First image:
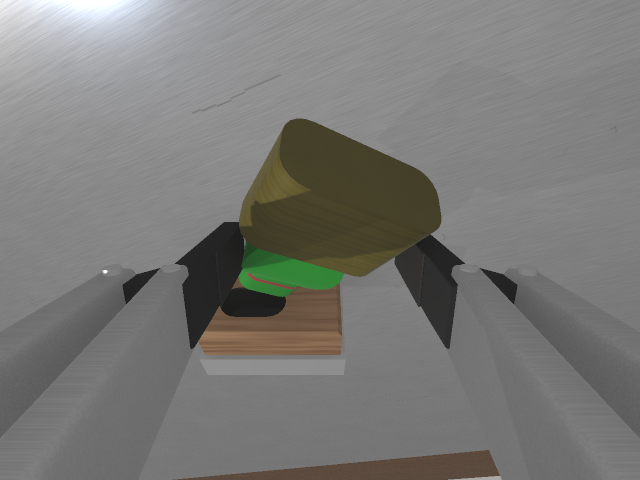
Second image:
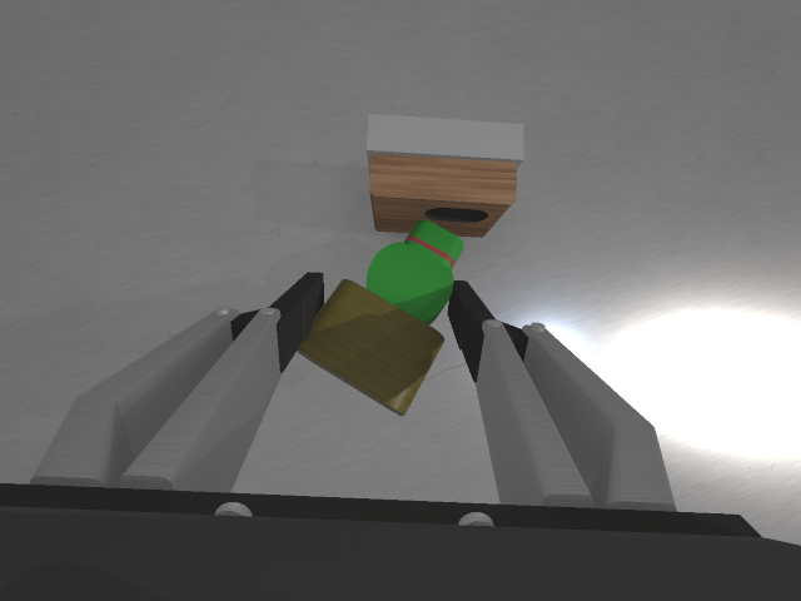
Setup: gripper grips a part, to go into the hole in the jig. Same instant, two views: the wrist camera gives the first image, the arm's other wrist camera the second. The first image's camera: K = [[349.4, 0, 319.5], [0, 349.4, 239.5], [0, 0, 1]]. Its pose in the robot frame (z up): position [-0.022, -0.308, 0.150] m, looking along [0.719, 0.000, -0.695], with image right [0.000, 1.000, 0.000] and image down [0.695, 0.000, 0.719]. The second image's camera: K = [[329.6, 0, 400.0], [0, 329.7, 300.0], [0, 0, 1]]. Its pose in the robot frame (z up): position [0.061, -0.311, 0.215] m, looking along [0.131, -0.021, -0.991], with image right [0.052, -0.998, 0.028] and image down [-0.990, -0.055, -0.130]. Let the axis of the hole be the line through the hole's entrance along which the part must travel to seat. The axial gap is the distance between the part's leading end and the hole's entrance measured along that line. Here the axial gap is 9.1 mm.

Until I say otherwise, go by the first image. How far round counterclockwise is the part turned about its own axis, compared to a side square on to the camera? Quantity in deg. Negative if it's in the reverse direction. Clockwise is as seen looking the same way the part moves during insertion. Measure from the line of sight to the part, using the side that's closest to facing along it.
32.9

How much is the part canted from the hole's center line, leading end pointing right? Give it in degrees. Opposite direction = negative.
-22.3

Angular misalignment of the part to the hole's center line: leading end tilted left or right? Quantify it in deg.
22.3° left

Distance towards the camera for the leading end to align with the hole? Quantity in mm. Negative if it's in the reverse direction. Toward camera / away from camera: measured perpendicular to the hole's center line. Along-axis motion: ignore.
4.1

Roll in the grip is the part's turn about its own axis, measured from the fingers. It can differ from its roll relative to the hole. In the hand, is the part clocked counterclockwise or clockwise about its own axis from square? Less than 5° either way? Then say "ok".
ok

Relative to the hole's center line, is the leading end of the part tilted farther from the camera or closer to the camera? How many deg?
21.6° farther

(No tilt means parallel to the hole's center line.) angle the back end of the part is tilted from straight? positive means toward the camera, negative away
+21.6°

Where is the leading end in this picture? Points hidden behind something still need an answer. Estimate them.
[266, 281]

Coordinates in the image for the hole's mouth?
[253, 301]

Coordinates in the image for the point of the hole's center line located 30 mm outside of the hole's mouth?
[244, 264]

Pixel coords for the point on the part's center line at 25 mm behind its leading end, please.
[284, 261]

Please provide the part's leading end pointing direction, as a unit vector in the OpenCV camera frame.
[-0.46, 0.44, 0.77]

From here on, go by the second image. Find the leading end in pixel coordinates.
[440, 234]

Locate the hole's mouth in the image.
[456, 215]

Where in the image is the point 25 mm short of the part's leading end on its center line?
[419, 269]

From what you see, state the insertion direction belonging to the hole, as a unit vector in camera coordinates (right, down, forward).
[0.05, -0.99, 0.13]

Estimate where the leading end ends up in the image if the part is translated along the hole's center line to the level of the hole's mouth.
[441, 219]

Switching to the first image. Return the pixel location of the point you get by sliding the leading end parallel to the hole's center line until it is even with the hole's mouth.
[267, 291]
